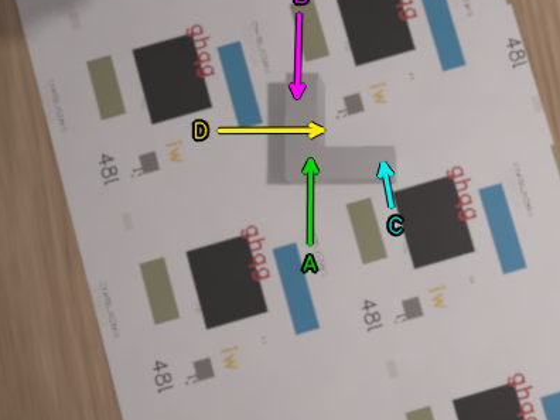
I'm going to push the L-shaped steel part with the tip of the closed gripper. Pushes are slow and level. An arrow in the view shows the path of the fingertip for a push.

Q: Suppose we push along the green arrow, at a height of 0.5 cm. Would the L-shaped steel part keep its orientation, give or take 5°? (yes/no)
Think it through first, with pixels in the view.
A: The push goes from [310, 243] to [310, 160].
In the view, it goes mostly up.
The center of mass is at [327, 145].
The push's line passes left of the center of mass.
Pushing up, left of the center of mass, turns it clockwise.
Answer: no
